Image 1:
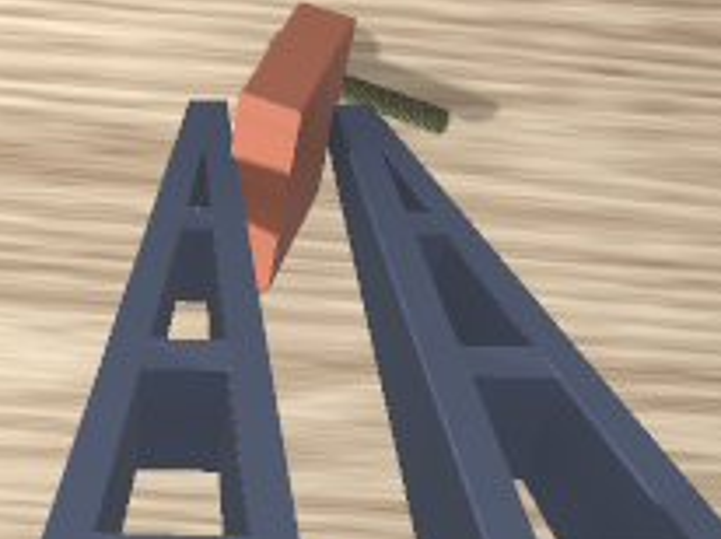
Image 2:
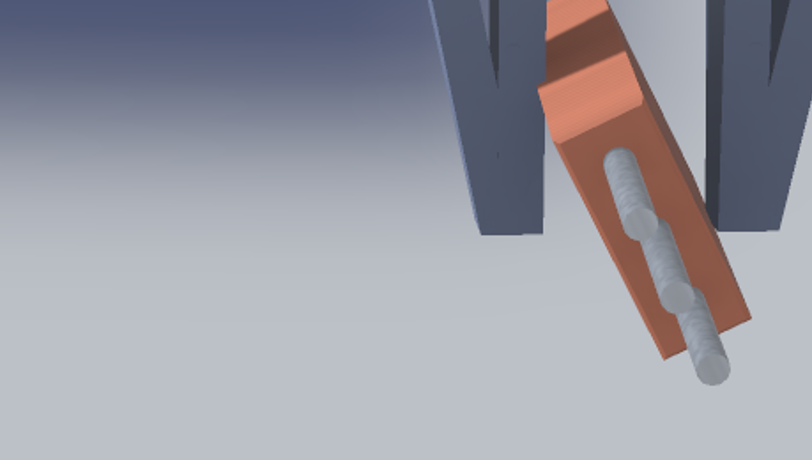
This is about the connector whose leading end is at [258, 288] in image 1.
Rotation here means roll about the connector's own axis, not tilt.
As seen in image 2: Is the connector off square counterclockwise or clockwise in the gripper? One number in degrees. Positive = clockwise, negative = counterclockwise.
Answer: -26.6
